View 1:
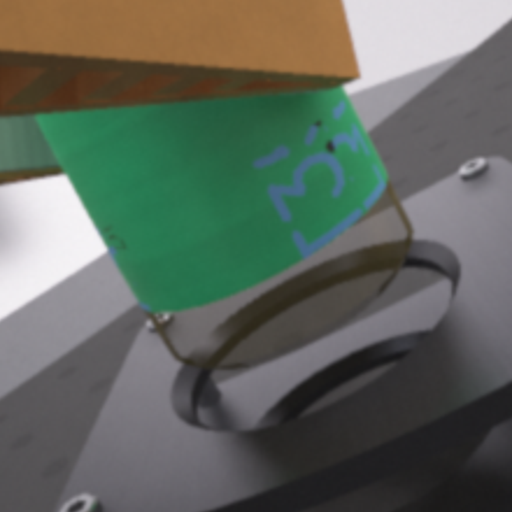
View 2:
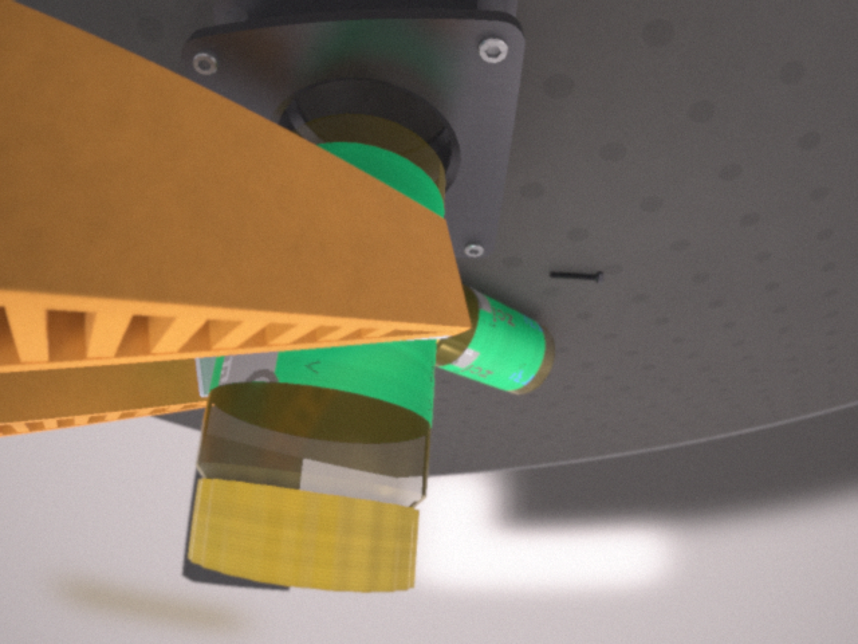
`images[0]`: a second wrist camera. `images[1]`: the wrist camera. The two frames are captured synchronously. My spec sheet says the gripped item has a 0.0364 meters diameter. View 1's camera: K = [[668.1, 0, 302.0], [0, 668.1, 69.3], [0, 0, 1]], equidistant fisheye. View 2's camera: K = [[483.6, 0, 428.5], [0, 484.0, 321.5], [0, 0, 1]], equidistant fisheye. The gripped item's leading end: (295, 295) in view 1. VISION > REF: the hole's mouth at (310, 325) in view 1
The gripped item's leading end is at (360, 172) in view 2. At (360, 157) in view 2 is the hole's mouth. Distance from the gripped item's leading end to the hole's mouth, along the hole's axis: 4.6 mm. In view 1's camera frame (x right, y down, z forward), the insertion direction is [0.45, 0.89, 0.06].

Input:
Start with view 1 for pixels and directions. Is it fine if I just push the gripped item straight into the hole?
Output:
Yes. It's lined up and straight, so push it straight in.
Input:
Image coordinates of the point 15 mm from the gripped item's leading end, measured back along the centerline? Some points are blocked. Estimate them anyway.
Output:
(242, 200)
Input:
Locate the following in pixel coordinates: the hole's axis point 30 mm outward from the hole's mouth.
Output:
(203, 130)
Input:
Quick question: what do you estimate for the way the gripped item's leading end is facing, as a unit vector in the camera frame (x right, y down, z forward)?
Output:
[0.45, 0.89, 0.07]
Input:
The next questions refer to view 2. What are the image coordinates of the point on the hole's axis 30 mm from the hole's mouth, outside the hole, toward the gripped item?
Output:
(338, 273)
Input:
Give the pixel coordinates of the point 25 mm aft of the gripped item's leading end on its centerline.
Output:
(341, 271)
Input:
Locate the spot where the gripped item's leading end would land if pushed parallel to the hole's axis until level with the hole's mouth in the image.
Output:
(363, 157)
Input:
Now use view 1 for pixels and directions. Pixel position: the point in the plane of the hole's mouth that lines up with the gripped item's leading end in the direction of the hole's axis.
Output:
(310, 323)
